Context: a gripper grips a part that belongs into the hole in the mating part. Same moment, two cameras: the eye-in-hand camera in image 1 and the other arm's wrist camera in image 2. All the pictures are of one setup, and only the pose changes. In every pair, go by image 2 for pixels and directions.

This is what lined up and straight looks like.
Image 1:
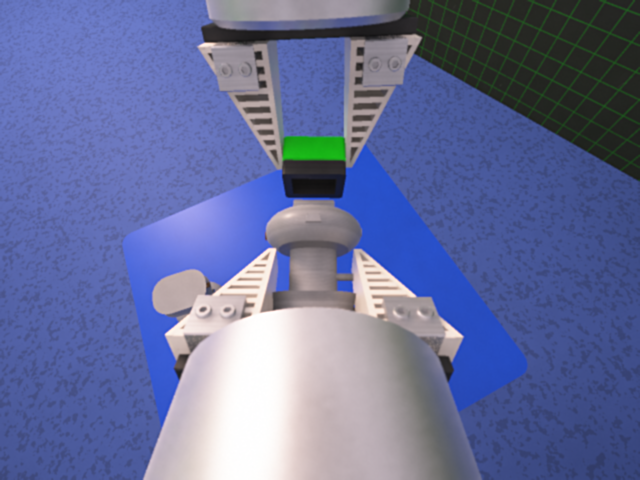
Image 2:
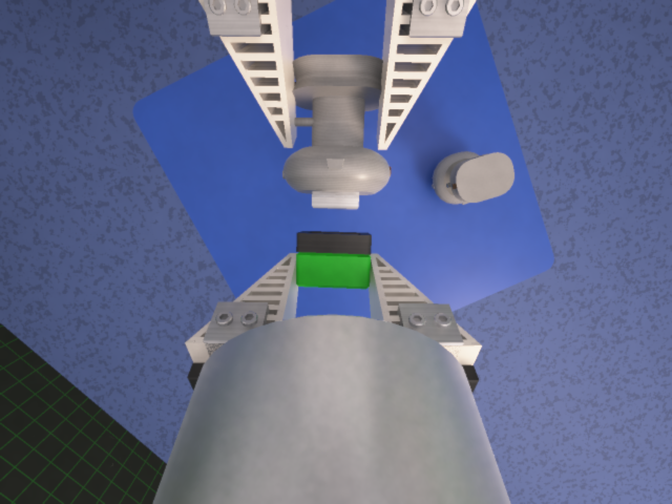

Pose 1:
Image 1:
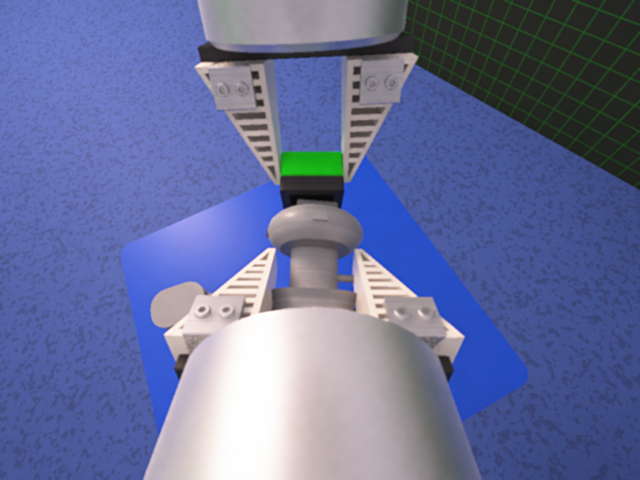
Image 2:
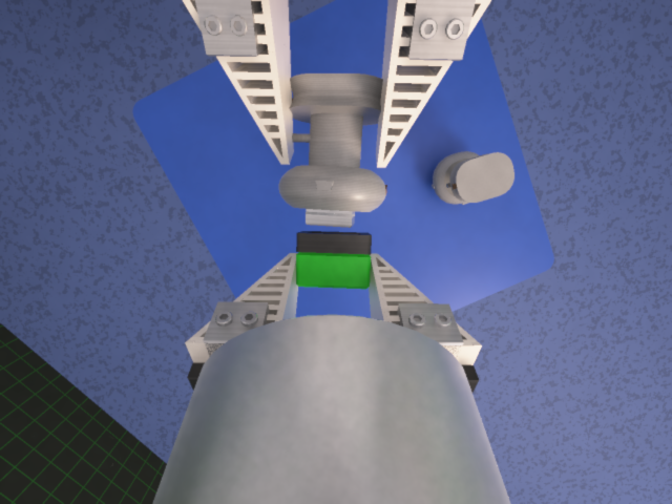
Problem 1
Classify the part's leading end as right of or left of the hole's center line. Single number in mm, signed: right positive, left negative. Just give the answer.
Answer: -2.2
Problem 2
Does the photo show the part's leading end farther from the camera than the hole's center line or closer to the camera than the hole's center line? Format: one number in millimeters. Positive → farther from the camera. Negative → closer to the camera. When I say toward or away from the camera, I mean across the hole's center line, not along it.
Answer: -0.7

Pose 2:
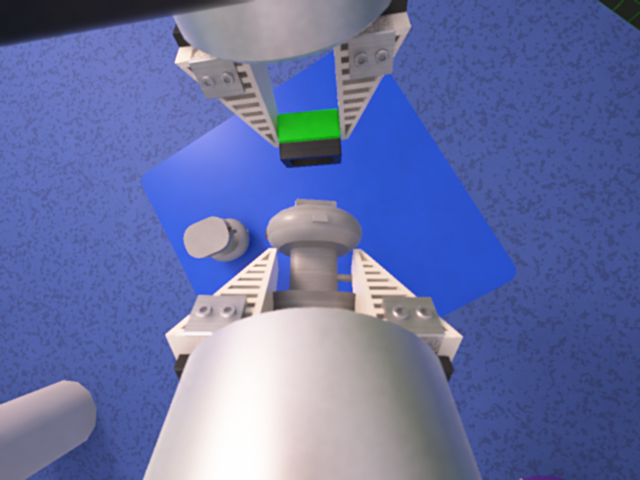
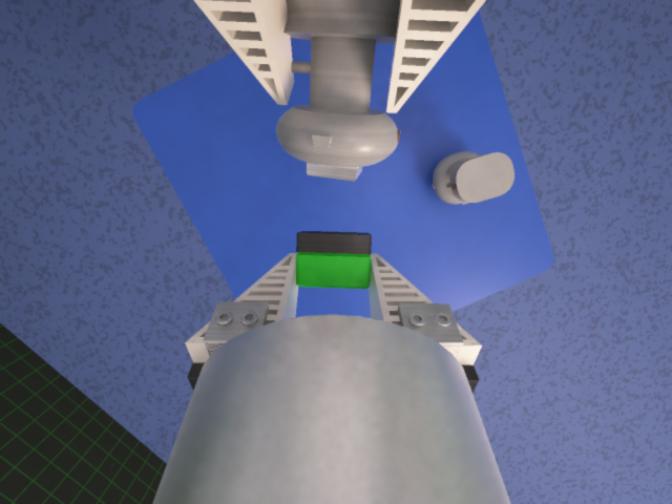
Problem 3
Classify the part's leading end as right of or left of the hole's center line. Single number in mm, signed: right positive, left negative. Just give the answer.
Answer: -0.7

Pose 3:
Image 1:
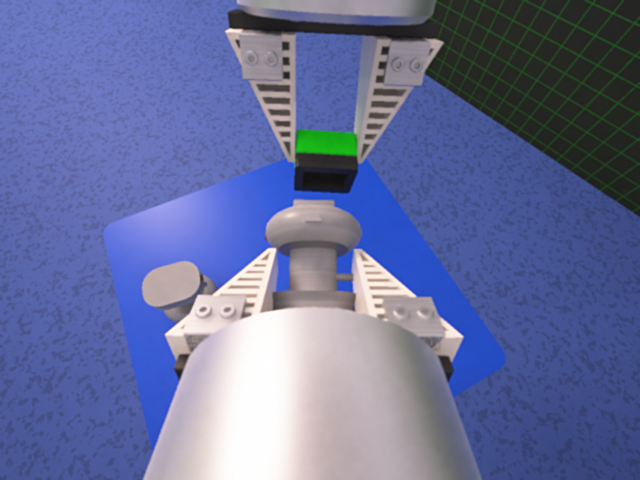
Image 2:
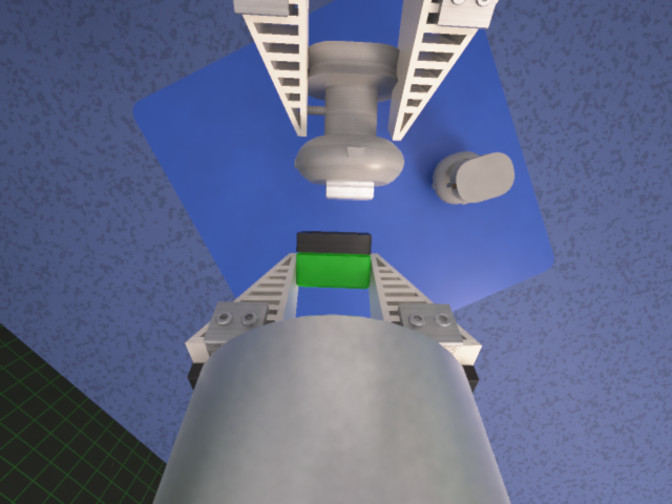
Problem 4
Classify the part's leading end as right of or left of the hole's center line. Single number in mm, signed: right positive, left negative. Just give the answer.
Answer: 5.7
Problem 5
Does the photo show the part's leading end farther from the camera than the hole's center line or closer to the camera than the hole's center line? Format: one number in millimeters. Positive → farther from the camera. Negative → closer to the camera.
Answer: -0.7
